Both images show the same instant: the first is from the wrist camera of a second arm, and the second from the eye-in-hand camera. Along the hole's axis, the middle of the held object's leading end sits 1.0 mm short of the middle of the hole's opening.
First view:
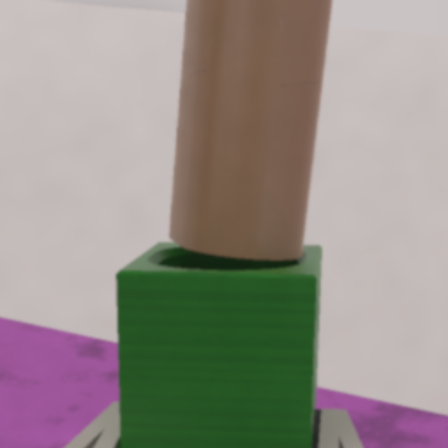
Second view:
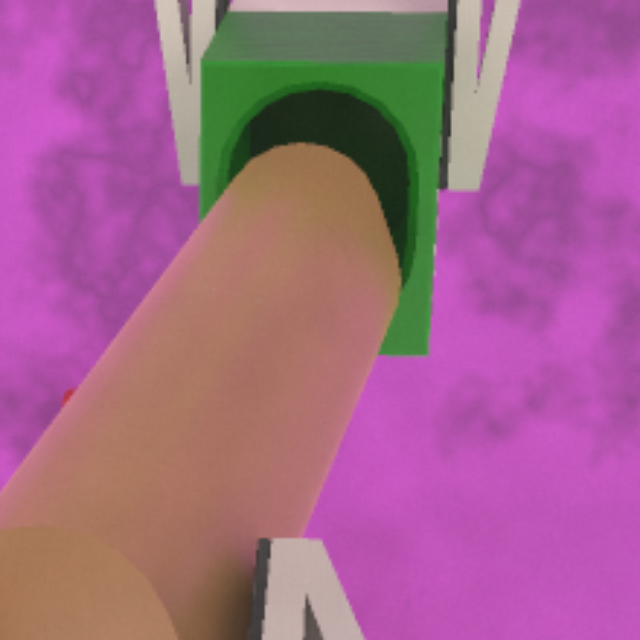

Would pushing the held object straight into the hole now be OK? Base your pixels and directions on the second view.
Not yet. Swing the held object's rear end 5° to the right, pivoting on its leading end. Roll it 21° clockwise, as seen from its rear end. Shift the held object 3.8 mm toward the viewer. Then slide it straight in.

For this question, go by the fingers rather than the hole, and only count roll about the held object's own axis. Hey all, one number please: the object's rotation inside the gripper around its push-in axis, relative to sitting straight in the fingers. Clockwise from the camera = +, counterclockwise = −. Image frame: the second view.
-20°

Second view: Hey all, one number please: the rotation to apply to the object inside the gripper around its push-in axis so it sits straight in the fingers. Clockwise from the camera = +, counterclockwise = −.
20°

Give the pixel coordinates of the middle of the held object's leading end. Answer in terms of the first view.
(234, 245)

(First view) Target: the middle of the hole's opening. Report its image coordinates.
(228, 256)

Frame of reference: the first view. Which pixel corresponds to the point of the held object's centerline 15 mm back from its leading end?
(245, 129)

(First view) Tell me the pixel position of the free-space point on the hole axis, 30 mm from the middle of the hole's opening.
(230, 8)

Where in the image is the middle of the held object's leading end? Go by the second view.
(311, 251)

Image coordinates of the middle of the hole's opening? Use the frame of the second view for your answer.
(316, 213)

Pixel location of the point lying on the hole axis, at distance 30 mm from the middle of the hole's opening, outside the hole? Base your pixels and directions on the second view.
(294, 302)

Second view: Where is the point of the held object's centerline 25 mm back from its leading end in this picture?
(269, 326)

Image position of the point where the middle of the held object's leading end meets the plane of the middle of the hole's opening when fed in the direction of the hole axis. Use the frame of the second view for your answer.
(312, 249)

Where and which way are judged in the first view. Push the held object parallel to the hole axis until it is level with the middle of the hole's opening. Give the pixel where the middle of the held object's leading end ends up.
(233, 253)
